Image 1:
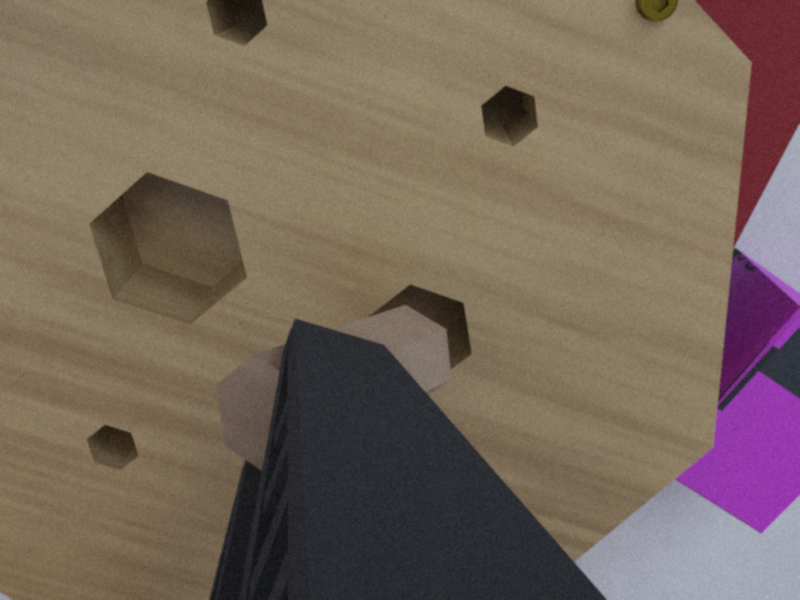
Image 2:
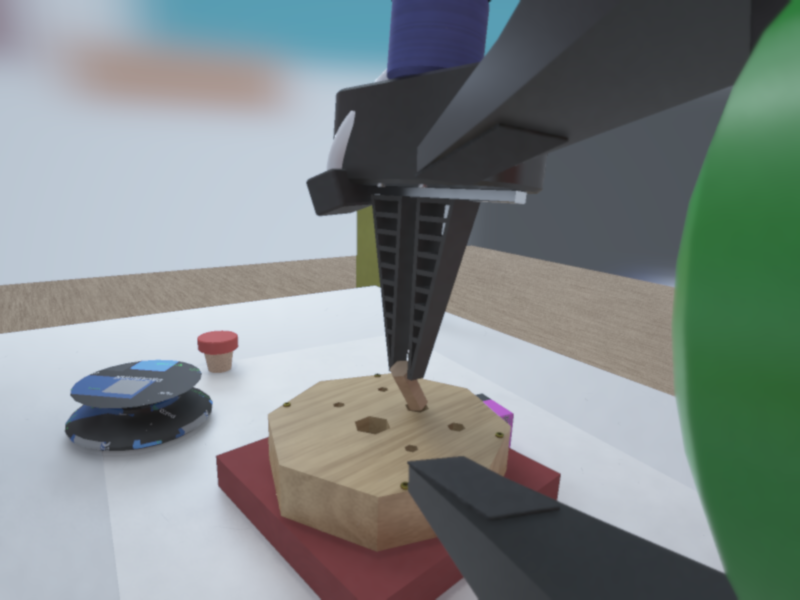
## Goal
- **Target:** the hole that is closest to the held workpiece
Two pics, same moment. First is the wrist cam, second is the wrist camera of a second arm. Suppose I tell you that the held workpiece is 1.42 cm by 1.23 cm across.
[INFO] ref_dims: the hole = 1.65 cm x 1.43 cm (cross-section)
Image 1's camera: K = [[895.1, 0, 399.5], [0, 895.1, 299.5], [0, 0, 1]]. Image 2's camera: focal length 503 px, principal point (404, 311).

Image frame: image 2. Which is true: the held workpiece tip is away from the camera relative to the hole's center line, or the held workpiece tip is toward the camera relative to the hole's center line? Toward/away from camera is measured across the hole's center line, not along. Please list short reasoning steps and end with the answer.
Image 2: leading end at (417, 402), hole at (417, 406)
Image 1: leading end at (410, 353), hole at (419, 336)
Let g be the gap along the axis, d the offset away from image 2's camera, and s the offset to the right in image 2
s ≈ 0.5 mm
In image 2 it looks 2.7 mm out along the axis: 0.89 g + 0.45 d = 2.7
In image 1 it looks -1.3 mm across the axis (right is positive): 0.93 d + 0.38 s = -1.3
Solving: g = 3.8 mm, d = -1.6 mm
=> toward

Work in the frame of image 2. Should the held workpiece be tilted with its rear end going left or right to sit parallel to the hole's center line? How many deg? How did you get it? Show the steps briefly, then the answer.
Leading end at (417, 402)
30 mm back along its center line: (402, 372)
If it were straight, that would be at (420, 359)
The difference has a component of 16.9 px left
At about 1.6 px/mm, that's 16.9 / 1.6 = 10.6 mm
Its rear end leans asin(10.6 / 30) = 21° that way, so its leading end points right
=> 21° right

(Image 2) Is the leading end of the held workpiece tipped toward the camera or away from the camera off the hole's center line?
away
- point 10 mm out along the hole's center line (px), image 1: (420, 365)
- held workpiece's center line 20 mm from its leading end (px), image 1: (331, 387)
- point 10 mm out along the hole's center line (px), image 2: (417, 392)
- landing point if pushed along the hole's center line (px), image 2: (417, 408)
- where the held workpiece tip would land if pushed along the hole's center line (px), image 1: (410, 342)
